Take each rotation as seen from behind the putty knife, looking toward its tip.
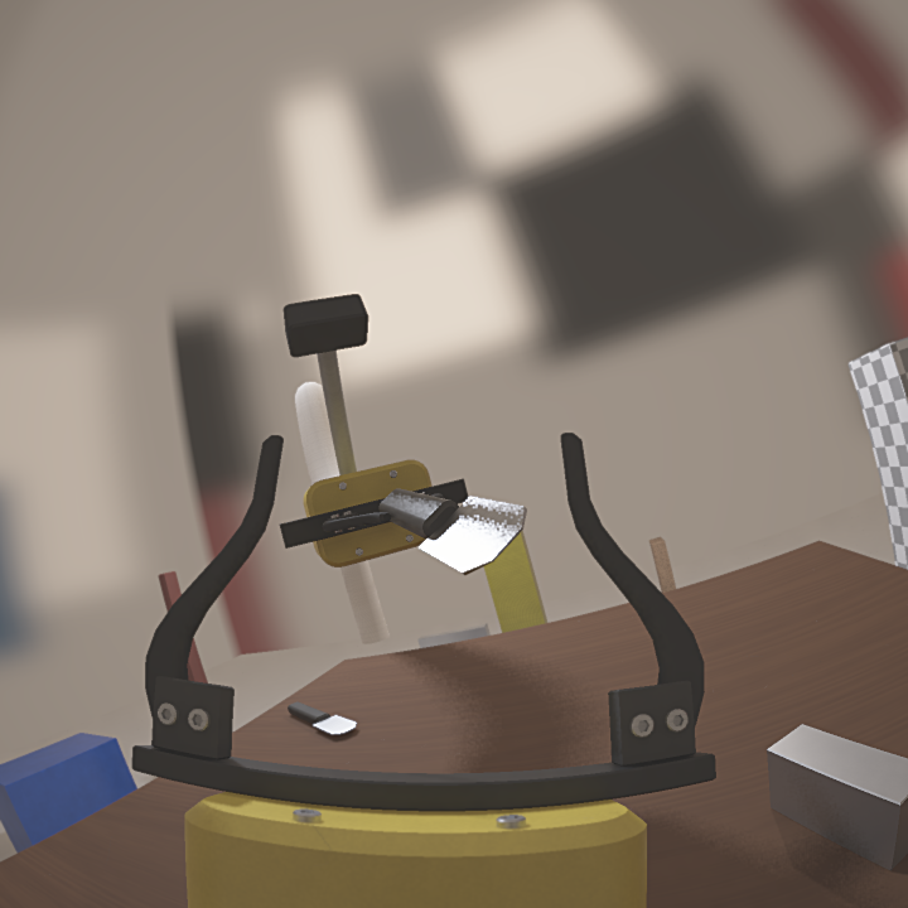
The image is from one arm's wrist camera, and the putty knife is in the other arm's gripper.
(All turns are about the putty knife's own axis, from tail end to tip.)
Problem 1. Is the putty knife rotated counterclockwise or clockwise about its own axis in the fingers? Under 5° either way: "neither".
Clockwise
